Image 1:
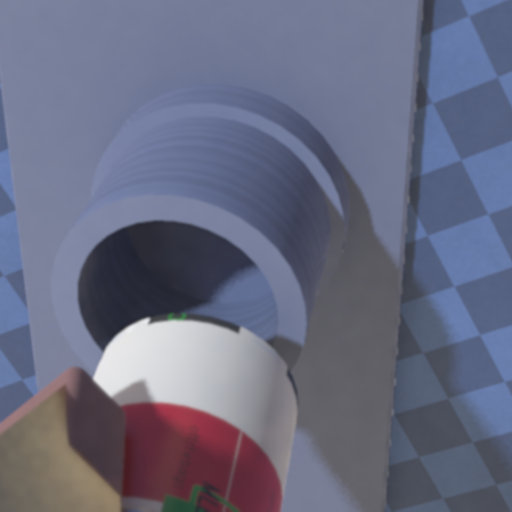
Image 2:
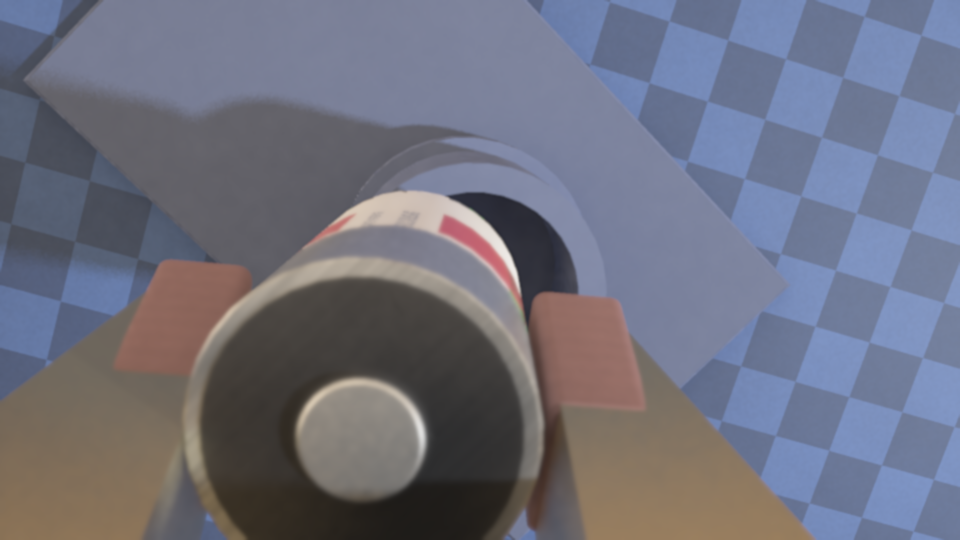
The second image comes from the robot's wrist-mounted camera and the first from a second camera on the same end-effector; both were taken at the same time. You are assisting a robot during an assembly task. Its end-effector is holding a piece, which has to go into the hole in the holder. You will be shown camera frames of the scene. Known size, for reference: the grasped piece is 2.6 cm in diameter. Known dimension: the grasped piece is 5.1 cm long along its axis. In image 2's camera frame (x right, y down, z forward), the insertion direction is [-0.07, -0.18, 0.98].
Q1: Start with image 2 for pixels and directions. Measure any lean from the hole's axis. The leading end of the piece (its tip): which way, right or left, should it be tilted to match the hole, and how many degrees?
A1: Left, 4°

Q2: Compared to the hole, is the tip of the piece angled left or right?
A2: Right.

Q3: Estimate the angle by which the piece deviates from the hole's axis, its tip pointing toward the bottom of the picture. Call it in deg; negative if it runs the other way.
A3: 0

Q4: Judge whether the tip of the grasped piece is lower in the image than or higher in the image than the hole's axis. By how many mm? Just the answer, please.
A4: higher, 1.6 mm

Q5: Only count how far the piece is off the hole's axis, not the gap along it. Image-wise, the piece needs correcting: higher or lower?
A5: Lower
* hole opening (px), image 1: [176, 309]
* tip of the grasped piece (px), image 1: [197, 391]
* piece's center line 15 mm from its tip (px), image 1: [173, 478]
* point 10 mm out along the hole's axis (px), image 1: [156, 355]
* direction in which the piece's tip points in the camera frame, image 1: [0.14, -0.54, 0.83]
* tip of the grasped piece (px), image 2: [411, 297]
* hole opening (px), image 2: [474, 296]
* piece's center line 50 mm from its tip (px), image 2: [362, 436]
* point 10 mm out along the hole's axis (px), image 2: [479, 314]
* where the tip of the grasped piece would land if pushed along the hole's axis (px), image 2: [411, 285]
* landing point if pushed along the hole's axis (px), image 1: [211, 355]

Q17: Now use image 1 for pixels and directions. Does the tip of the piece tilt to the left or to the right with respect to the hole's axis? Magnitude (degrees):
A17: left, 4°

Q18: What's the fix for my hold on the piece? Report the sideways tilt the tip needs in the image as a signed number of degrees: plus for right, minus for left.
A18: 4°
